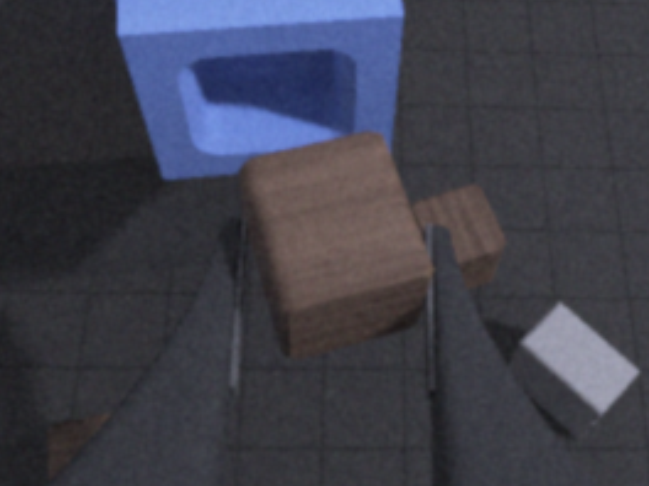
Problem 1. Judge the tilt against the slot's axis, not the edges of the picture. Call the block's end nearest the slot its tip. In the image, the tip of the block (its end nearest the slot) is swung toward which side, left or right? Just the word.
left

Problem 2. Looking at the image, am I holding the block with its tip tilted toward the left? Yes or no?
Yes

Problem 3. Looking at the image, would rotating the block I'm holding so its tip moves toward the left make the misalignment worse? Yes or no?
Yes

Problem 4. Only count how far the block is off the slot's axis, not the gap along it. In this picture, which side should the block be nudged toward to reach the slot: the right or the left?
It should be nudged toward the left.

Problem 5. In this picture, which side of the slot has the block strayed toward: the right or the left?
It has strayed toward the right.

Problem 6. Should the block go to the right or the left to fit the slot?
It should go to the left.
